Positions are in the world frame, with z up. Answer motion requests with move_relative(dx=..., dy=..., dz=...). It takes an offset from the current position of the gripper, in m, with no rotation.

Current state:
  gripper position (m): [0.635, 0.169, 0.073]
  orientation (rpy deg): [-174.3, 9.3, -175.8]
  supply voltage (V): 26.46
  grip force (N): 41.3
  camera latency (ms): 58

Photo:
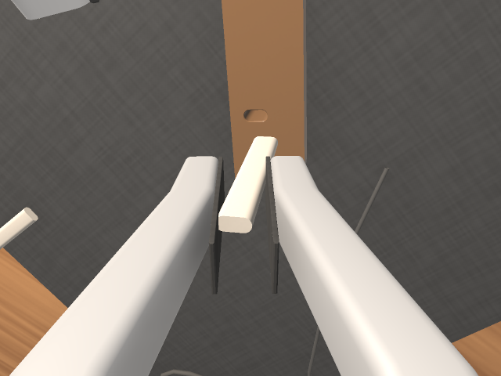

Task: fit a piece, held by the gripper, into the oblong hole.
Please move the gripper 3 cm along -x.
move_relative(dx=-0.030, dy=0.000, dz=0.000)

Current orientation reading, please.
[-174.3, 9.3, -175.8]
